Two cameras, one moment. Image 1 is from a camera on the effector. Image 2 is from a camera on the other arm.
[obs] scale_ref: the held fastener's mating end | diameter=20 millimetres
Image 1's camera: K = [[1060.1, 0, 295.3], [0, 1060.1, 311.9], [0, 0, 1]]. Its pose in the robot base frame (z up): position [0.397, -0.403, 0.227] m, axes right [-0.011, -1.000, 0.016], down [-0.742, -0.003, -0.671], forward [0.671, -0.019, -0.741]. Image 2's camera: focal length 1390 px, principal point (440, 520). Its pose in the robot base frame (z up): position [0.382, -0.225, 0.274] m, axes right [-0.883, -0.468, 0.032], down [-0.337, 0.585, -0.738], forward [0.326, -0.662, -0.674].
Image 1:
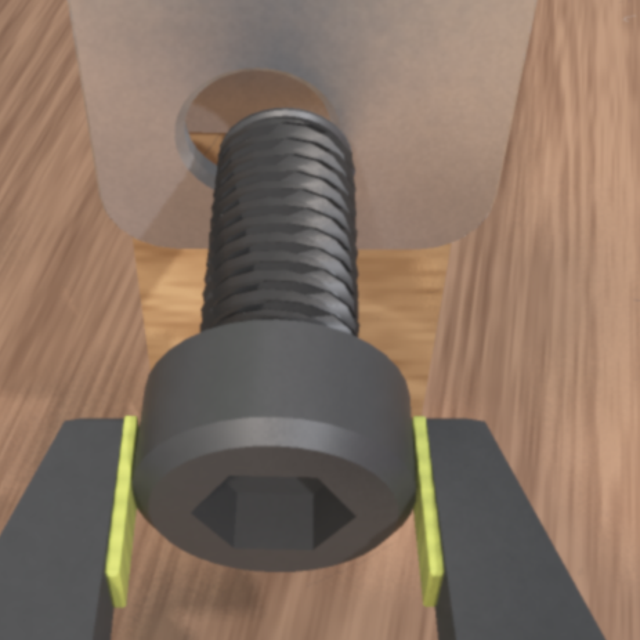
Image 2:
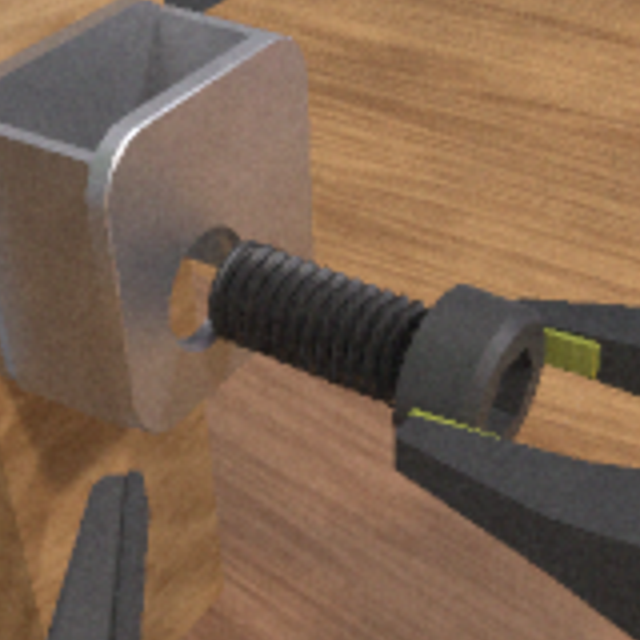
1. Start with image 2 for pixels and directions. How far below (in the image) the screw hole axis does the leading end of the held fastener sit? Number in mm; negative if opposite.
-2
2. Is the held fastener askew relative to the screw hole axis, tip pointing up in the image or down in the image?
up
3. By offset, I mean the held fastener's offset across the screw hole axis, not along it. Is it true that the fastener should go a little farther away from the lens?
No
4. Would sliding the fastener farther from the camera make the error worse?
Yes
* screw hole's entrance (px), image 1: (258, 138)
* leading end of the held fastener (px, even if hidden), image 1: (285, 158)
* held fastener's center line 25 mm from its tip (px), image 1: (281, 288)
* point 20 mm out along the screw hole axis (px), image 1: (256, 233)
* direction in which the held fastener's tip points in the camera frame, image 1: [0.02, -0.76, 0.65]
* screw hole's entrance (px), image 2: (208, 290)
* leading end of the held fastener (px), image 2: (236, 289)
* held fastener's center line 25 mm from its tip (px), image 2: (350, 333)
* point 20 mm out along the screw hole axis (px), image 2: (300, 321)
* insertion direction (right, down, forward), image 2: [-0.88, -0.34, 0.33]
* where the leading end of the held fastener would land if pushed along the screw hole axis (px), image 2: (221, 283)
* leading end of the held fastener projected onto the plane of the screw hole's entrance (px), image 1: (285, 143)
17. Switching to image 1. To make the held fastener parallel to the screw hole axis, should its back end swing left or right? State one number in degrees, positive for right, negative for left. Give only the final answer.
1.5
